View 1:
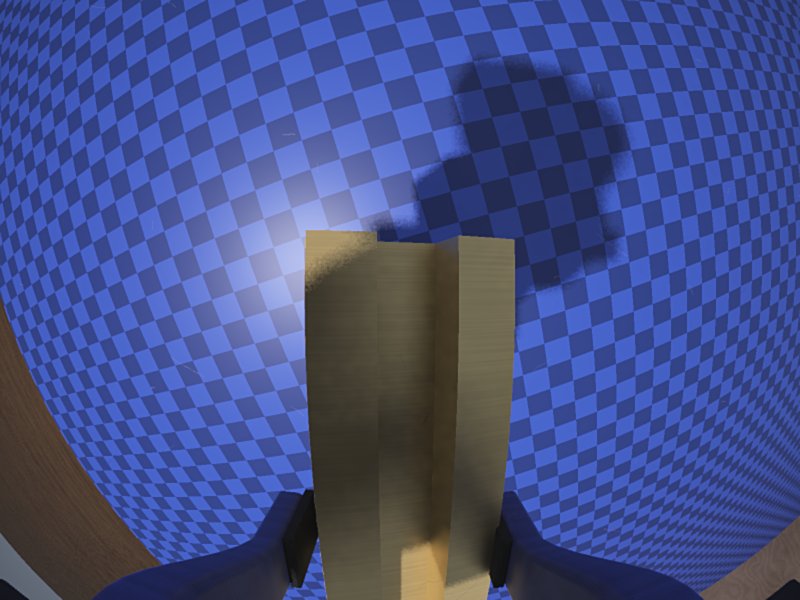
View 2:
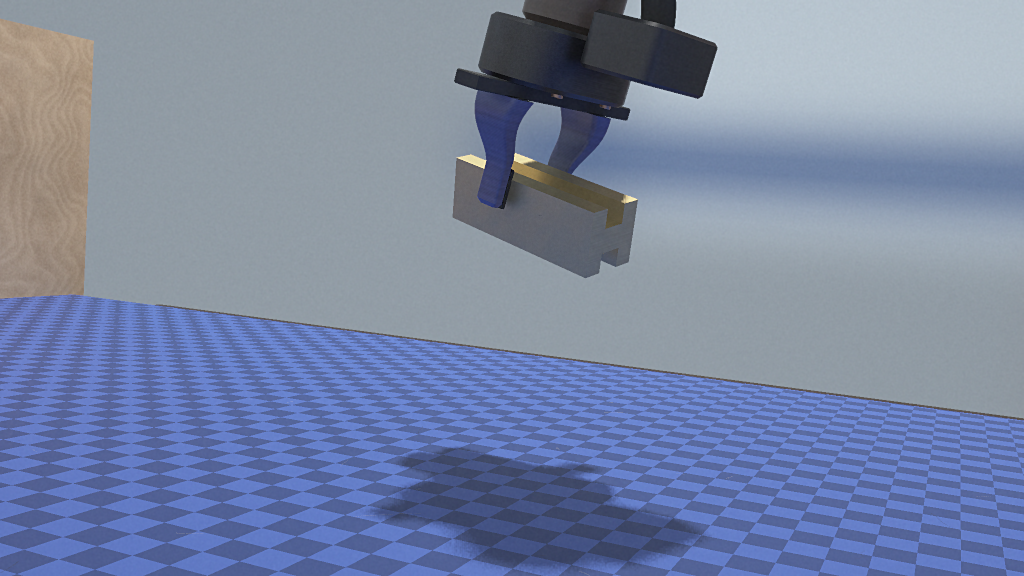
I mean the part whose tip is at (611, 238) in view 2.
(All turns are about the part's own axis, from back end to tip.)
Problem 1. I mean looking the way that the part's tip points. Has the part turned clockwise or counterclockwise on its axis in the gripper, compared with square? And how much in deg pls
clockwise, 15 deg
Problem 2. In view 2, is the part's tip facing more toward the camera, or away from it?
toward
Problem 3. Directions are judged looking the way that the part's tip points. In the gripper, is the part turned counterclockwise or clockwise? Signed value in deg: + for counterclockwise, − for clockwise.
-15
